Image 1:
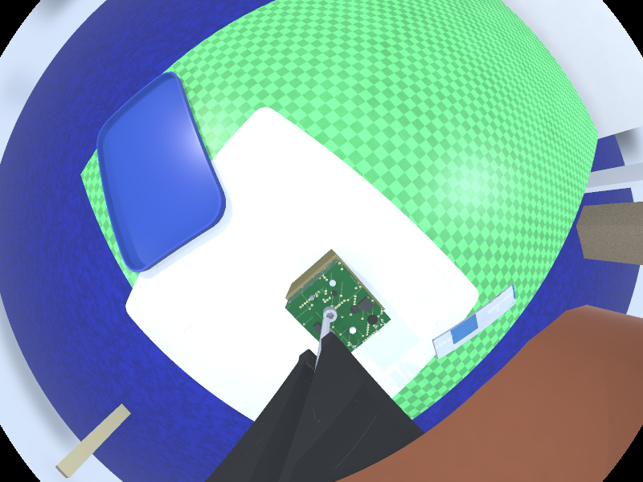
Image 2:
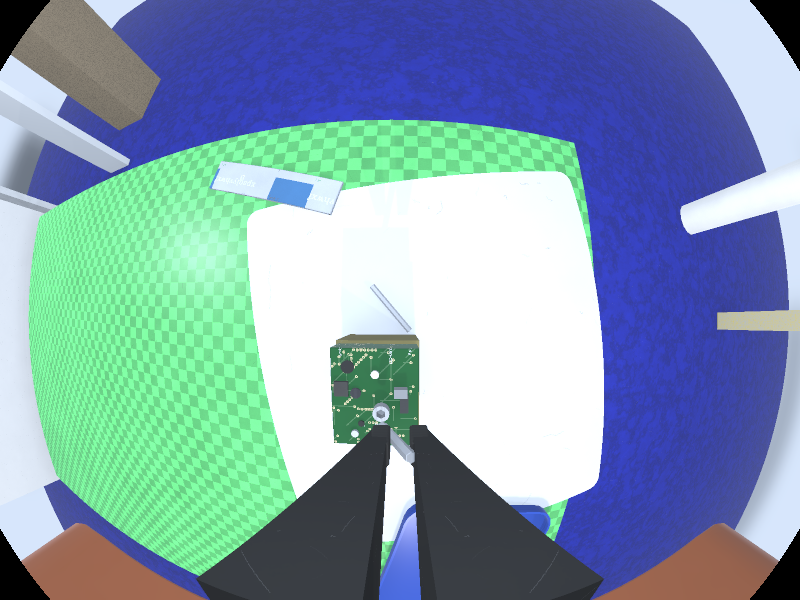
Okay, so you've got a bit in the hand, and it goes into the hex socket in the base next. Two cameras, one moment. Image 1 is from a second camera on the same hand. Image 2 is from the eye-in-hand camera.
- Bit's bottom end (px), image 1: [326, 319]
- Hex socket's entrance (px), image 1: [330, 316]
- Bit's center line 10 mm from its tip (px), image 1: [325, 330]
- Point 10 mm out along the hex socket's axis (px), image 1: [331, 321]
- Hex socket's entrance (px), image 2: [380, 414]
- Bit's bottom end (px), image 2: [382, 425]
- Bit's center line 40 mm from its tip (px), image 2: [405, 451]
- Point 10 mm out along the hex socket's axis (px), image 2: [379, 420]
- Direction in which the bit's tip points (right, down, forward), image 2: [-0.28, 0.17, 0.95]
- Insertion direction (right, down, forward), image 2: [0.00, 0.05, 1.00]
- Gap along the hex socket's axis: 9.7 mm
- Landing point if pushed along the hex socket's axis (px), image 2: [383, 419]
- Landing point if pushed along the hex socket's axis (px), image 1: [325, 314]

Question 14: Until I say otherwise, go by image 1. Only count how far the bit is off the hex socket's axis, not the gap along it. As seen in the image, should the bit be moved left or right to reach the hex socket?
Right

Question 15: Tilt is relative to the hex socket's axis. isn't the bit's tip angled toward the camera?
yes

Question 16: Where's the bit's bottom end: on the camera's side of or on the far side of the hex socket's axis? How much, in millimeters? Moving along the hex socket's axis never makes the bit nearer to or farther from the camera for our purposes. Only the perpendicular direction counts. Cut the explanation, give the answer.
Camera's side, 1.7 mm

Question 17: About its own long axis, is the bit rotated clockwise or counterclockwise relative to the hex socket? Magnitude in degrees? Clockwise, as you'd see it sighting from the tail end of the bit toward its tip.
Hard to tell from this view: somewhere between 20.0° clockwise and 8.0° counterclockwise. I'd look again from closer, or from another side.

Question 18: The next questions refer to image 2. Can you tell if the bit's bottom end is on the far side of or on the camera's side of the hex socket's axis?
Far side

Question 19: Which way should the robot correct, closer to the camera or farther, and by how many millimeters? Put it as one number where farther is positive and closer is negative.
-2.5 mm
